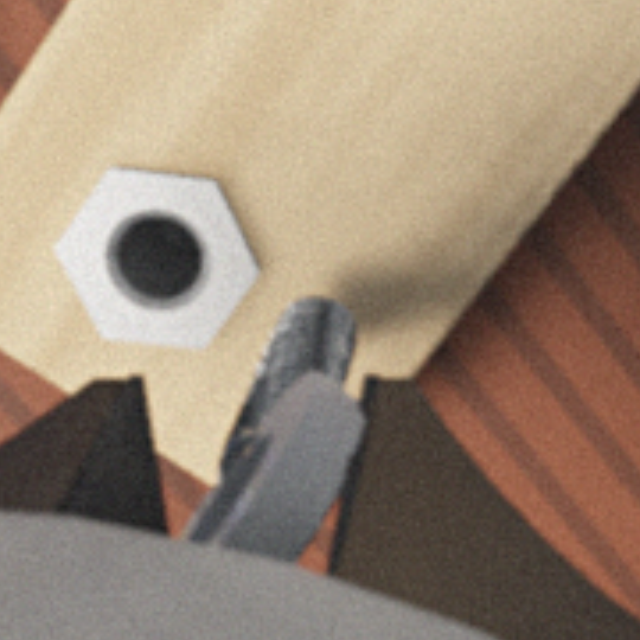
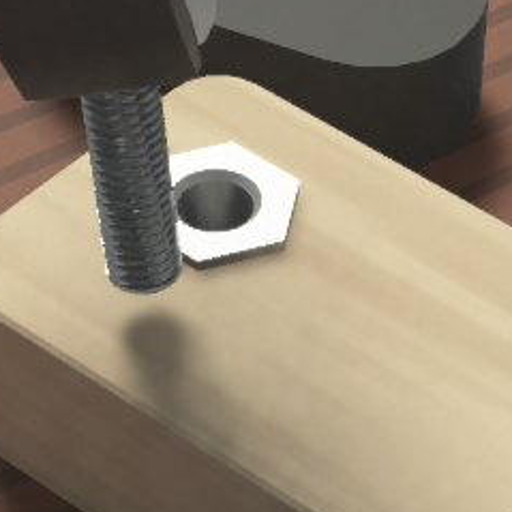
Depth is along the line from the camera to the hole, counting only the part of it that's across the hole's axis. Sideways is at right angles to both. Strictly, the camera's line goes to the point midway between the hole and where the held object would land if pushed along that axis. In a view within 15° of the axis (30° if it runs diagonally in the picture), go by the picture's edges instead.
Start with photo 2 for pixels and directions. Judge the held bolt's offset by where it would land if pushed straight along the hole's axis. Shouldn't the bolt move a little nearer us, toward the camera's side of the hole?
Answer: No
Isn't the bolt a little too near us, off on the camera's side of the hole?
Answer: Yes
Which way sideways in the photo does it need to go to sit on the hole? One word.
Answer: right
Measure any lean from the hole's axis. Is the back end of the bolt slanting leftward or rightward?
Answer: It slants leftward.
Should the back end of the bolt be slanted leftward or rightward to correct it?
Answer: It should be slanted rightward.
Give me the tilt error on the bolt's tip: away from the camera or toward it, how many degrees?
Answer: Toward the camera, 4°
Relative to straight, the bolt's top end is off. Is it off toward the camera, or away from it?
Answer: away
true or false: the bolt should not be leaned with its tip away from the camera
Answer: false
